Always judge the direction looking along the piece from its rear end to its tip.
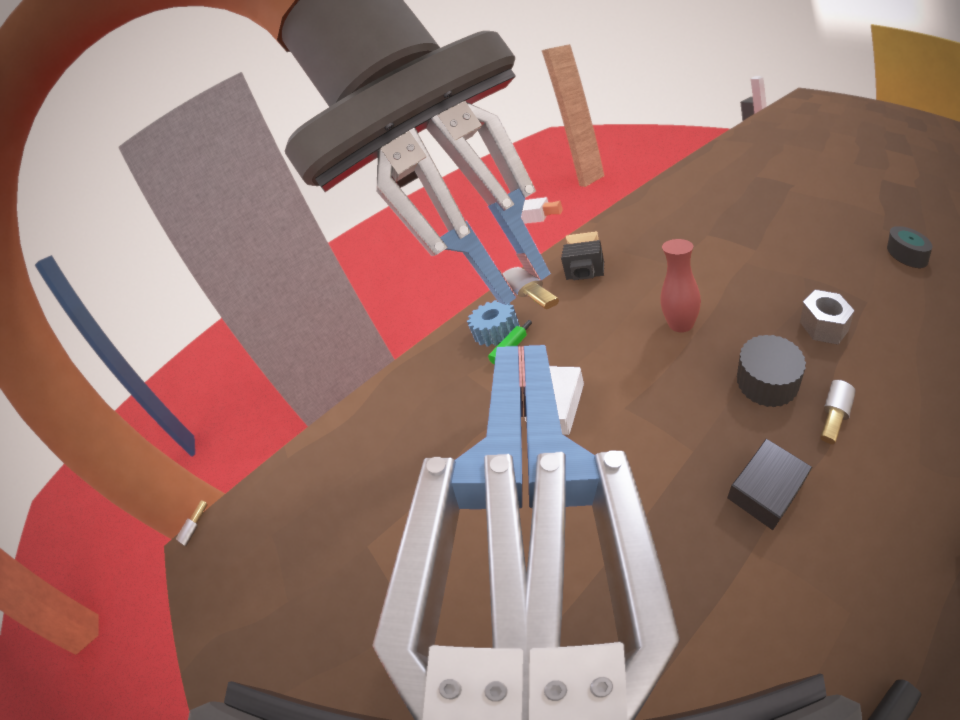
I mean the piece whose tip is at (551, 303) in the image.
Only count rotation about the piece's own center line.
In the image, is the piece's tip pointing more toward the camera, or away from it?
Toward
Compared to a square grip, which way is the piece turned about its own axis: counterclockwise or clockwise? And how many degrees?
Counterclockwise, 13°
